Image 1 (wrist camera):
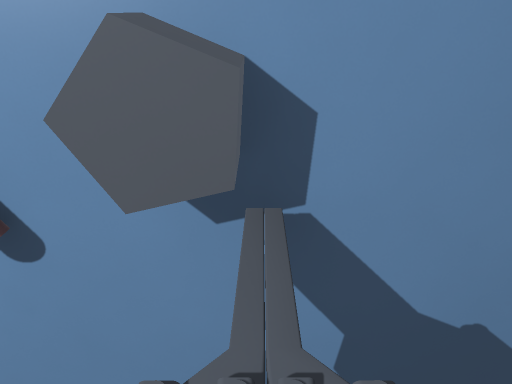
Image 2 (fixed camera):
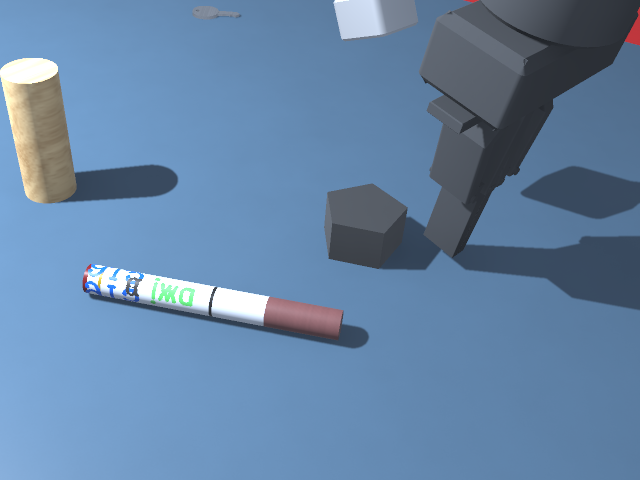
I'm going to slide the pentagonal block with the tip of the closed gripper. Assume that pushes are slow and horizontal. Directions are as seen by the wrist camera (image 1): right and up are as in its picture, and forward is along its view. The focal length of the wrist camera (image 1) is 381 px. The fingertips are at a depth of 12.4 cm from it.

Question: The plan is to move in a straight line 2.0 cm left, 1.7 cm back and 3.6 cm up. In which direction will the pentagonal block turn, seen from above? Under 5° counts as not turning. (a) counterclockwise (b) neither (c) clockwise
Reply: a

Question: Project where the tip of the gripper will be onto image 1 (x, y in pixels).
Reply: (195, 113)

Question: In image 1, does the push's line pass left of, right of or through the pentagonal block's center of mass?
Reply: Right of it
